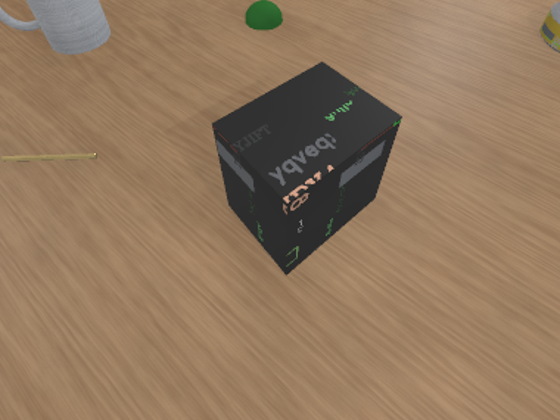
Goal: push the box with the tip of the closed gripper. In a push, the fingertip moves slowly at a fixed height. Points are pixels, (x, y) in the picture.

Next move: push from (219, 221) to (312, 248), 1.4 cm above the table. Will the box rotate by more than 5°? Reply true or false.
true
